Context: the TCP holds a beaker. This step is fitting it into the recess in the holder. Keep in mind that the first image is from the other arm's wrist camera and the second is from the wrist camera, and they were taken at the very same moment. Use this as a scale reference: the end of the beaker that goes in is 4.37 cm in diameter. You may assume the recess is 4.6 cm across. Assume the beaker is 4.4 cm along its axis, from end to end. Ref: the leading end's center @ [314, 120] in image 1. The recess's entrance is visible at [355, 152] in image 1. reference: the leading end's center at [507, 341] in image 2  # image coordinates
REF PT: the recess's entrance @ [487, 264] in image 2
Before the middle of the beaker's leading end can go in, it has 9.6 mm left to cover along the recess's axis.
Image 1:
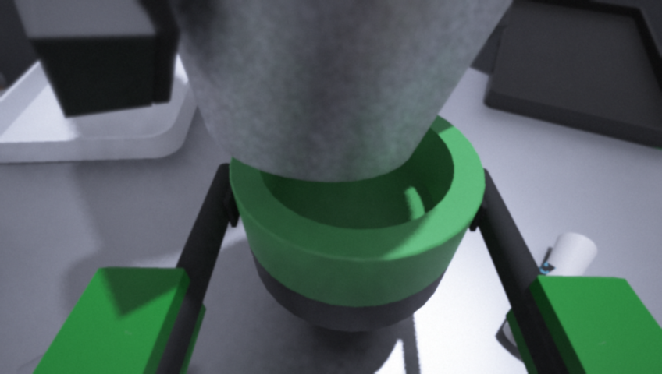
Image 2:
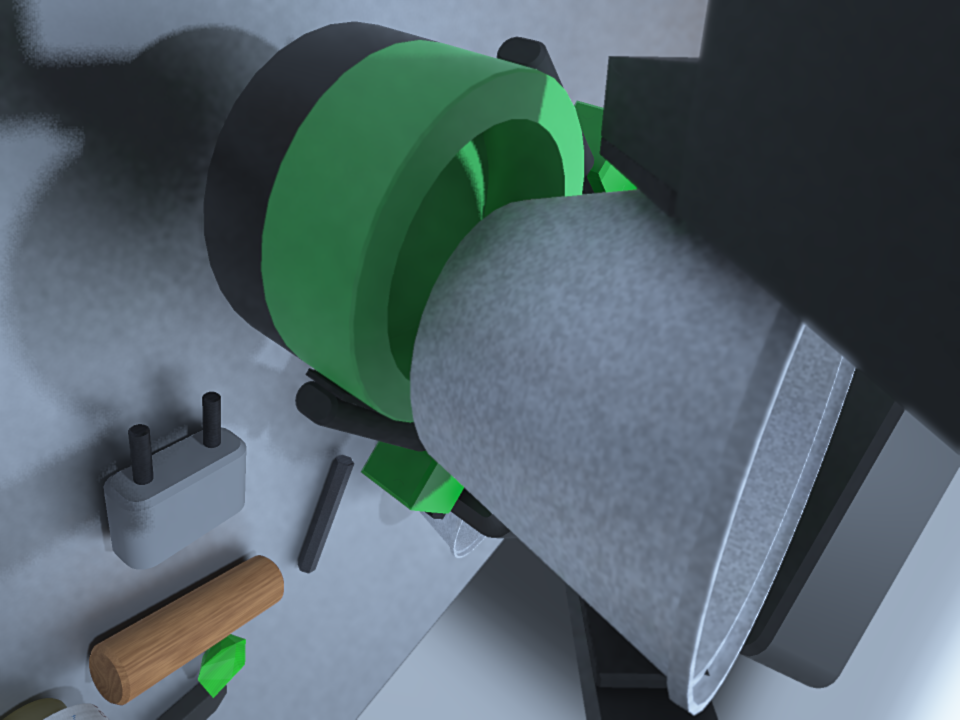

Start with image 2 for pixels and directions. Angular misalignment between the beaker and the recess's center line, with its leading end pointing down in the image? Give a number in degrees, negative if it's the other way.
+8

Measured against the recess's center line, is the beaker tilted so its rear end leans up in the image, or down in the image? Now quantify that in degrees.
8° up

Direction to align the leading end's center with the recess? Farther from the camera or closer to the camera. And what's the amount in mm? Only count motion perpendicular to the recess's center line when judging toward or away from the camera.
0 mm

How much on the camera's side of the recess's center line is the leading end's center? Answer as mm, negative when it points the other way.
0

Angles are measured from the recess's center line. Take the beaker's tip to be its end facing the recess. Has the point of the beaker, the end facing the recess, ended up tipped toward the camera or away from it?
Away from it

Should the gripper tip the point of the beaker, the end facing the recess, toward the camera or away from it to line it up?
Toward the camera
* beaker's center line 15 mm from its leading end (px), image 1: [322, 48]
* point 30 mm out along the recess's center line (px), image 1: [366, 17]
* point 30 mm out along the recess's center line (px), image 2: [653, 342]
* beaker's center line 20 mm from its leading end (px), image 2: [622, 380]
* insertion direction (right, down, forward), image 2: [-0.78, -0.44, 0.44]
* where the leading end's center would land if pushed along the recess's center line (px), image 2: [460, 316]
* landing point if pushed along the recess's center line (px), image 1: [315, 155]
